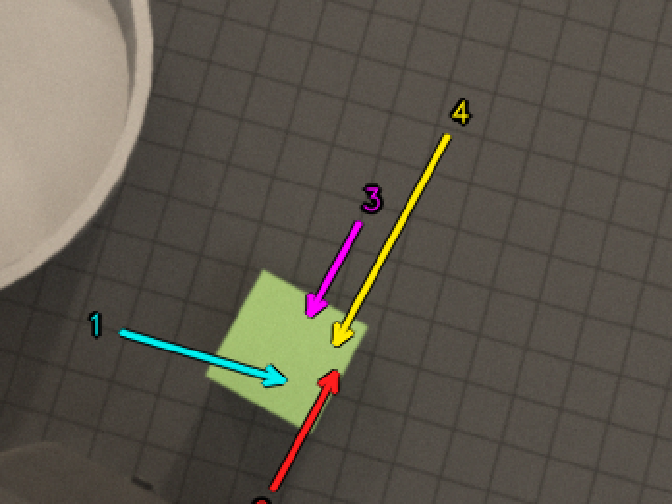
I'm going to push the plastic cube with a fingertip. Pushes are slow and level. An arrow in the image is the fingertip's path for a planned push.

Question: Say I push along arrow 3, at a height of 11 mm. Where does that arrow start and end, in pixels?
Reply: From (358, 223) to (310, 313)

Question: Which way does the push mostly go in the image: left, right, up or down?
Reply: down

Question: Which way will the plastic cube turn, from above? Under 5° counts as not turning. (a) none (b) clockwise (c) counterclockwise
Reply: a
